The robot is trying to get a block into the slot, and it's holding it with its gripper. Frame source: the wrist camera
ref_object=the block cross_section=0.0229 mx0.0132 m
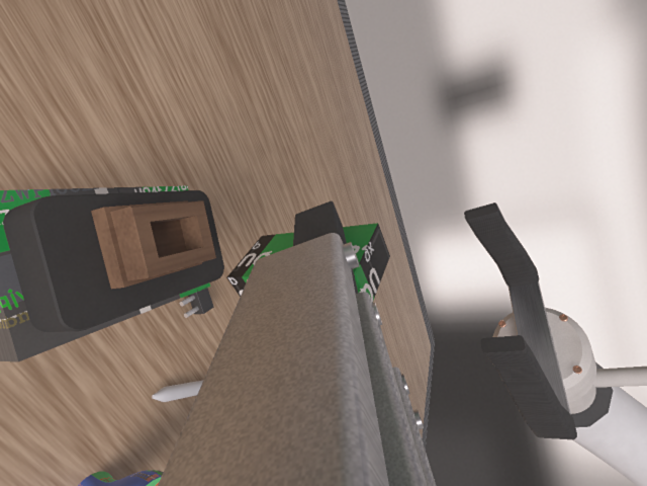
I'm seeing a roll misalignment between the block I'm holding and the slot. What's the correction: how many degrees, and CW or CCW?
28° CW

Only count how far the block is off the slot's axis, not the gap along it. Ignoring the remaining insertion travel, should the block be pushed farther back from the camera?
Yes.

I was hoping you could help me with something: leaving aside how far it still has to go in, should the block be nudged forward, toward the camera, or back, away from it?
back

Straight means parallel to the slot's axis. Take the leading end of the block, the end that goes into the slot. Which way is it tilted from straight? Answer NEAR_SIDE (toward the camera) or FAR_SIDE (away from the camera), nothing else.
FAR_SIDE

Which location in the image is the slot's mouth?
(179, 235)

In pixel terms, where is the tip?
(253, 269)

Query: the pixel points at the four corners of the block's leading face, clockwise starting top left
(260, 235), (276, 262), (245, 305), (225, 277)

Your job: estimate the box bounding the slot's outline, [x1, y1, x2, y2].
[149, 215, 203, 258]

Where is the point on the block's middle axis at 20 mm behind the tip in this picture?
(297, 267)

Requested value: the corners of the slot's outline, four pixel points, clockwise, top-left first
(149, 221), (196, 215), (203, 247), (158, 258)

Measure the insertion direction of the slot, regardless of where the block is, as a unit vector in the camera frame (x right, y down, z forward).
[-0.89, 0.13, 0.44]

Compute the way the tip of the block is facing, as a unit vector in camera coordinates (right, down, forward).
[-0.85, 0.07, 0.53]

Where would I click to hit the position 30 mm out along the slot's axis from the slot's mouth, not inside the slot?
(234, 224)

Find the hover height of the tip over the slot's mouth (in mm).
38.1 mm

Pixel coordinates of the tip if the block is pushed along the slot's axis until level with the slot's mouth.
(179, 278)
